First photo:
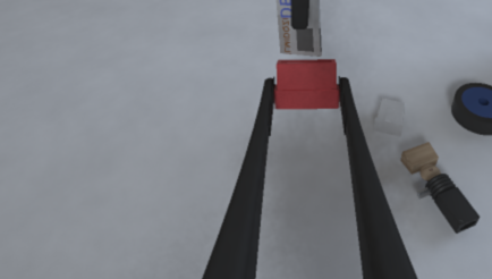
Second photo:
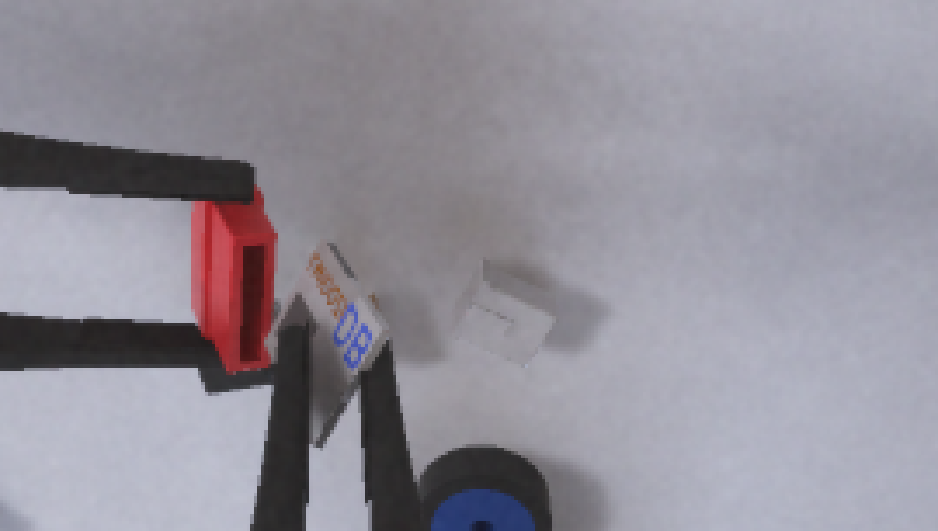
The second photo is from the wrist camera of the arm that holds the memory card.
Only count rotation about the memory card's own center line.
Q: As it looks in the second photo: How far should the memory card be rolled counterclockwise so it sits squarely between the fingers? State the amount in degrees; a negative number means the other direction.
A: +30

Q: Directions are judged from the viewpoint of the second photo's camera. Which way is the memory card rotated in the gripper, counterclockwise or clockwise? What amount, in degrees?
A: Clockwise, 30°
